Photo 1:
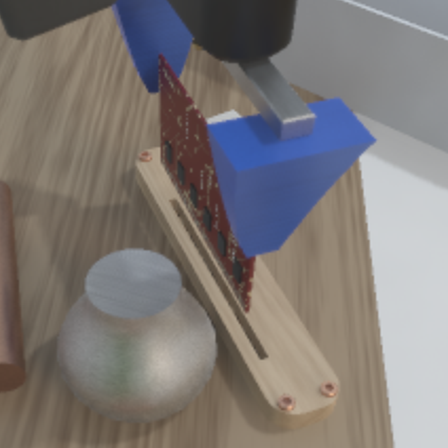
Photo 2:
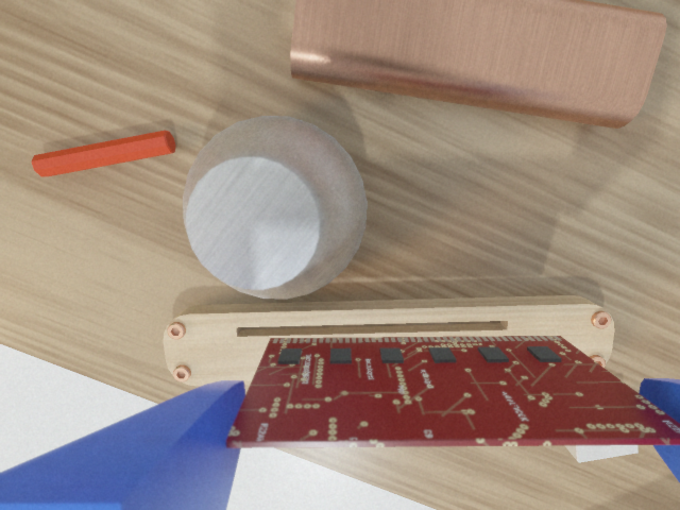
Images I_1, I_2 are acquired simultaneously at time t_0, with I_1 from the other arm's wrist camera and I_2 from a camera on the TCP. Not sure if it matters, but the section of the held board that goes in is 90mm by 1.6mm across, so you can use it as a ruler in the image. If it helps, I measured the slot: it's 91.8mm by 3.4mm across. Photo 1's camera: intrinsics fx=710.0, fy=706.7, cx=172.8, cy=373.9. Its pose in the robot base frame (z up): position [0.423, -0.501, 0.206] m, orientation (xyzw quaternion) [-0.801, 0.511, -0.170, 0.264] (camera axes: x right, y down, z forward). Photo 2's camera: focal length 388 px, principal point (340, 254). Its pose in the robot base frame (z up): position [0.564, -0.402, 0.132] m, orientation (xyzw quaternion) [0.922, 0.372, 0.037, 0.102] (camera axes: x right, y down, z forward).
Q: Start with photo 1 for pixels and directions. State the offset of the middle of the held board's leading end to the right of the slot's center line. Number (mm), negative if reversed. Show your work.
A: Leading end at (201, 230), slot at (214, 271)
Gap along the axis ≈ 10.4 mm
Pushed straight in, it lands at (200, 250)
Its miss has a component of 15.2 px left
Scale that way ≈ 2.55 px/mm
Offset = 15.2 / 2.55 = 6.0 mm
Answer: -6.0
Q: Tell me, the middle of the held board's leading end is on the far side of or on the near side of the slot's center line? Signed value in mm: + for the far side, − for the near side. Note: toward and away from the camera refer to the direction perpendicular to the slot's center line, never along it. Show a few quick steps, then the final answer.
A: Photo 1: leading end at (201, 230), slot at (214, 271)
Photo 2: leading end at (414, 338), slot at (371, 328)
Let g be the gap along the axis, d the offset away from photo 1's camera, and s the offset to the right in photo 1
s ≈ -6.0 mm
In photo 1 it looks 15.2 mm out along the axis: 0.71 g + 0.71 d + 0.01 s = 15.2
In photo 2 it looks 12.7 mm across the axis (right is positive): 0.83 d - 0.55 s = 12.7
Solving: g = 10.2 mm, d = 11.3 mm
Answer: 11.3
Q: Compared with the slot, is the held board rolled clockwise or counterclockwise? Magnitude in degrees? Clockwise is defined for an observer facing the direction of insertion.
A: clockwise, 1°
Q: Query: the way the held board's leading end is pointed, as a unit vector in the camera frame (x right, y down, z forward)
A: [0.01, 0.60, 0.80]
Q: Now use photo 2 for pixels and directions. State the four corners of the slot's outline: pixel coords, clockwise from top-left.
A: (237, 327), (506, 320), (505, 330), (238, 336)
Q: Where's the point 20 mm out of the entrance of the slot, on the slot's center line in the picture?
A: (376, 356)
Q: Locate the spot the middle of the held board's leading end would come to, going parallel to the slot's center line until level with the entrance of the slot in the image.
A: (409, 325)
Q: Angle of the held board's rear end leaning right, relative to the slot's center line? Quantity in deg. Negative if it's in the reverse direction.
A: 0
